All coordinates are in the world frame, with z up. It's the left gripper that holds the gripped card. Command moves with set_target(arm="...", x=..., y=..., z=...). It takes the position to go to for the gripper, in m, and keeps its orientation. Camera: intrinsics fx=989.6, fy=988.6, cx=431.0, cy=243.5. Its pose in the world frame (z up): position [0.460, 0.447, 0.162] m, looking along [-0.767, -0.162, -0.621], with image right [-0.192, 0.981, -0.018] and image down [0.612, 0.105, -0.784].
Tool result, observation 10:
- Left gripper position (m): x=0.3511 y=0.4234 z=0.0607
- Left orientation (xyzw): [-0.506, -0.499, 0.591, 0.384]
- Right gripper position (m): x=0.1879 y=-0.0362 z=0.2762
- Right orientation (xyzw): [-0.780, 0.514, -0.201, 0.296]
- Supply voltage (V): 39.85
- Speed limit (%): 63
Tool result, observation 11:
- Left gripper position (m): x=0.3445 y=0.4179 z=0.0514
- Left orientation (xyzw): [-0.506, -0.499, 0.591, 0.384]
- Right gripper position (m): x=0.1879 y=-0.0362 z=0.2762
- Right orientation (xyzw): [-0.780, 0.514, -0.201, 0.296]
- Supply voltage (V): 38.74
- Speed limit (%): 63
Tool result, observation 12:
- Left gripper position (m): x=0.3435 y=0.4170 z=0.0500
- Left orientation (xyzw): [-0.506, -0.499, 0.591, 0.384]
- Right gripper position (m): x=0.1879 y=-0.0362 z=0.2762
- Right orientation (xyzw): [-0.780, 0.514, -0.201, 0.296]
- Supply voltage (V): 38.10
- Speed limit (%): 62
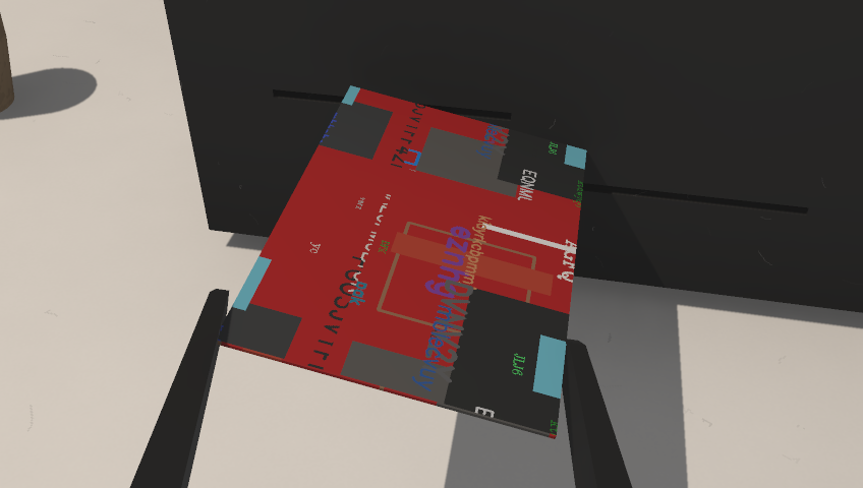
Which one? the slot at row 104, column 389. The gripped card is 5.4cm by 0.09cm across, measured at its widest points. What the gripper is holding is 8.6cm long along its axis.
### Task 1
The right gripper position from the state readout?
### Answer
x=0.1879 y=-0.0362 z=0.2762

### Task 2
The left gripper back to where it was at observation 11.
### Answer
set_target(arm="left", x=0.3445, y=0.4179, z=0.0514)

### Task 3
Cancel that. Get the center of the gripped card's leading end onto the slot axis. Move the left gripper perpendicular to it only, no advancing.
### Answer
set_target(arm="left", x=0.3430, y=0.3988, z=0.0510)
